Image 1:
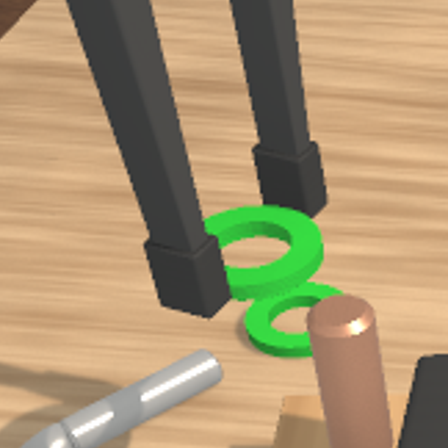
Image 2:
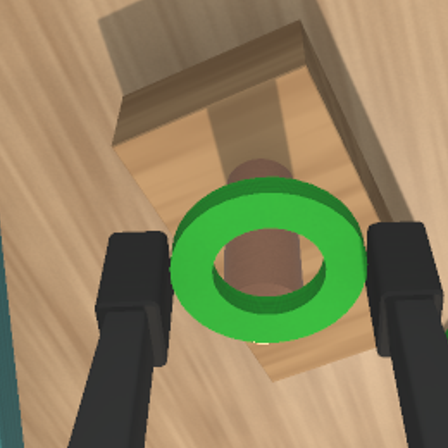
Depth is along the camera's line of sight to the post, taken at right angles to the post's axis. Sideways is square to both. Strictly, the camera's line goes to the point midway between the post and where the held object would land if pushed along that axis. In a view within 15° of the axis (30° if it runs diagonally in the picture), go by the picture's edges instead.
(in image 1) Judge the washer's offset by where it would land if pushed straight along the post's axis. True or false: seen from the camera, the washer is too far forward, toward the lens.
False
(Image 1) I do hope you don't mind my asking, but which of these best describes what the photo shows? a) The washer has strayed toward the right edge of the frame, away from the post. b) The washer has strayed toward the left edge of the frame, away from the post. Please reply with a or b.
b
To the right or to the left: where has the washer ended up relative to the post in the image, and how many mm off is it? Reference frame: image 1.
To the left, 17 mm
